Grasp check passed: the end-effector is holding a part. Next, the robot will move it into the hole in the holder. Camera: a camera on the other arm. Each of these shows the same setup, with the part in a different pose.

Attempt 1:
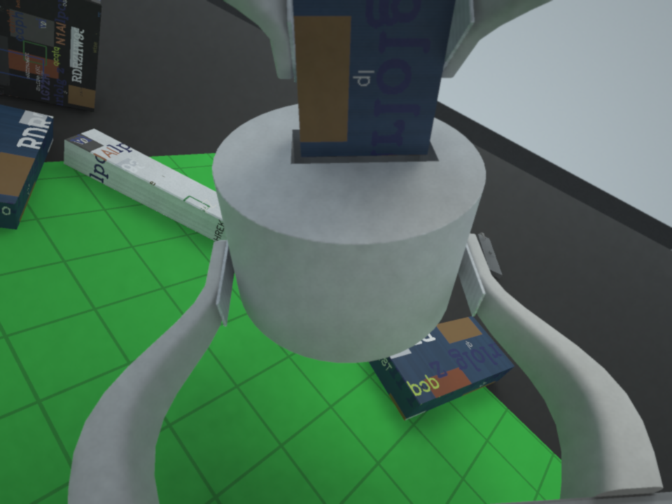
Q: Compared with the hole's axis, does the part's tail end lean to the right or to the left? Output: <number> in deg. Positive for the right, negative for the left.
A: 0

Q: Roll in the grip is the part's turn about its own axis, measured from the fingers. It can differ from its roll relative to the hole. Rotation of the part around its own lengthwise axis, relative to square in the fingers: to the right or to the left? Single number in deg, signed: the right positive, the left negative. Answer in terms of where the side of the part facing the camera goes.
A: 0

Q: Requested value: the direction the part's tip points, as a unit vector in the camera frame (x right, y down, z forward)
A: [-0.02, 0.73, 0.69]

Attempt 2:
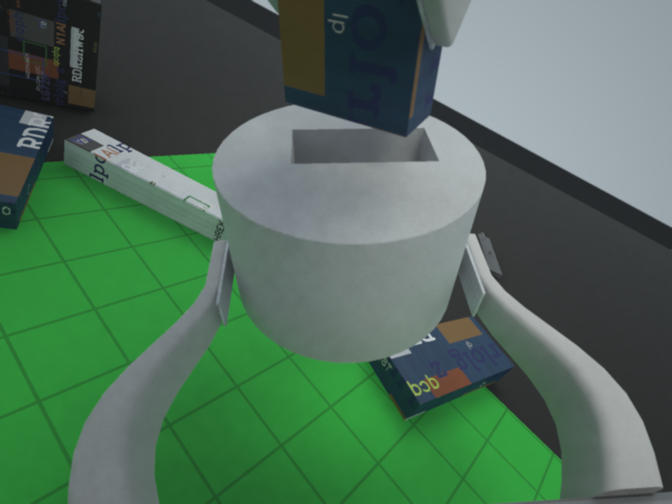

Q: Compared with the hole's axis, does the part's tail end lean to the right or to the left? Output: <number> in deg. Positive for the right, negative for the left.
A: 0

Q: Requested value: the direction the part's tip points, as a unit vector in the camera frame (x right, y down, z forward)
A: [-0.02, 0.73, 0.69]
